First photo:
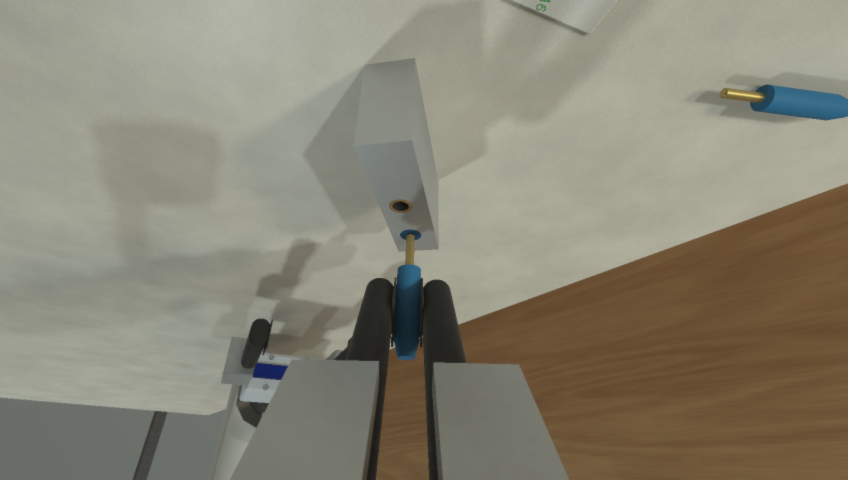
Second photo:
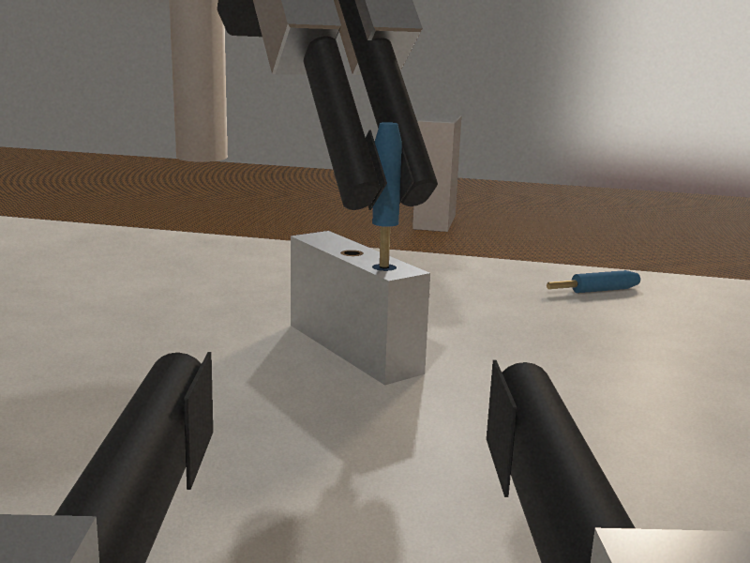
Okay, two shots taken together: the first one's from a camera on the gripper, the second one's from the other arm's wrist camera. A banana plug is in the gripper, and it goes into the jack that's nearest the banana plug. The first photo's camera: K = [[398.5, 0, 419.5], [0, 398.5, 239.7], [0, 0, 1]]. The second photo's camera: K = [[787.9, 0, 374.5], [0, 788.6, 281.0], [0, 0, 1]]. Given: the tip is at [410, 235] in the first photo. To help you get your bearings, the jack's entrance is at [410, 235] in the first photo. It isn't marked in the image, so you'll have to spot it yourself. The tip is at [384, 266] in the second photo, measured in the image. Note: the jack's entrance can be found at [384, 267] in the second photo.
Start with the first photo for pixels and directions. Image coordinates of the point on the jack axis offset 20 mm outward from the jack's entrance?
[409, 273]

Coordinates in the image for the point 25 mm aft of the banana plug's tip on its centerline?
[408, 284]

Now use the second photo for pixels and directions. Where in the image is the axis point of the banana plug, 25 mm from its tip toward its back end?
[386, 206]

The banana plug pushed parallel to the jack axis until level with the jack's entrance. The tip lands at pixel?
[384, 267]

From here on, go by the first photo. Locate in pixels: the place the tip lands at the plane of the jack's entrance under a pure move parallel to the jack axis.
[410, 235]

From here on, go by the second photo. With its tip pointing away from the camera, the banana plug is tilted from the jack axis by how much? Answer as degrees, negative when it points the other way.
0

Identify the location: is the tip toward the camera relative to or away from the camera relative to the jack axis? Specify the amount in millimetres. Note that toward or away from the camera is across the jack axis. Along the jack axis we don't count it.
0.1 mm away
